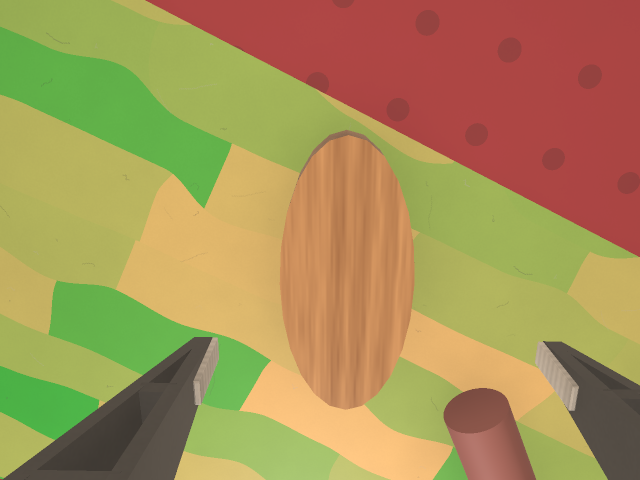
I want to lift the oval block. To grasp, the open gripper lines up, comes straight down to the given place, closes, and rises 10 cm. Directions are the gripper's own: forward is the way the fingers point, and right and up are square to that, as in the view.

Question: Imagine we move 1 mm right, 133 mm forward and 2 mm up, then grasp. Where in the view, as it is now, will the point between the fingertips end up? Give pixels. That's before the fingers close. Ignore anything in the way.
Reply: [354, 195]

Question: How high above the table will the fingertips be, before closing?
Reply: 7 mm

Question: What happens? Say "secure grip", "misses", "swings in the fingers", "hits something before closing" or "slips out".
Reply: secure grip

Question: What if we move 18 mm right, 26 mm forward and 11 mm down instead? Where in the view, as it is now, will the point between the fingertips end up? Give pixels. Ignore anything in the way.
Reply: [435, 336]

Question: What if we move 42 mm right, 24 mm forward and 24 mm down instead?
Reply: [529, 387]

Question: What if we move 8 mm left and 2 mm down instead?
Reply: [338, 356]

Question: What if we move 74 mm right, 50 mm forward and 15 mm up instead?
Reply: [627, 215]

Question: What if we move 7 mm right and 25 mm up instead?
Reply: [418, 230]

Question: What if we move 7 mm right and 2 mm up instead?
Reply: [413, 343]

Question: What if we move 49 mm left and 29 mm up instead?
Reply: [121, 207]

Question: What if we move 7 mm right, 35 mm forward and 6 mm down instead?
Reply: [389, 304]
